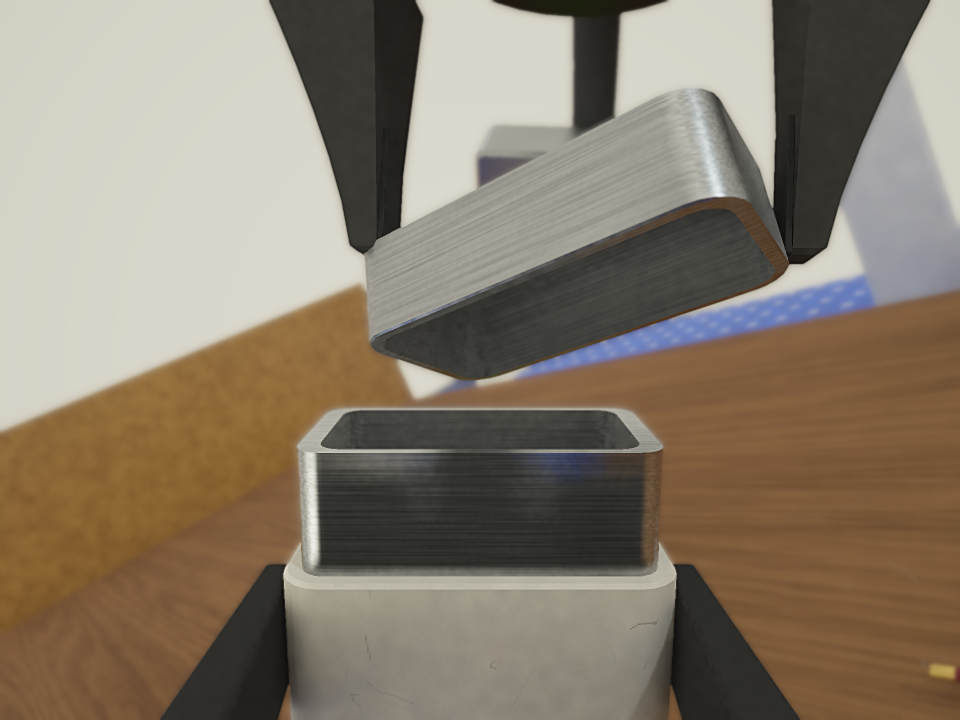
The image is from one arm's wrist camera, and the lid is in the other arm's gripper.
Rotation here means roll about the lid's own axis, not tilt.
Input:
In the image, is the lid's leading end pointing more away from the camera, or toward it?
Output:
toward
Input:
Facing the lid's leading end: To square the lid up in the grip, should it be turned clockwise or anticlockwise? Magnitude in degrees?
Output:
25.4° clockwise
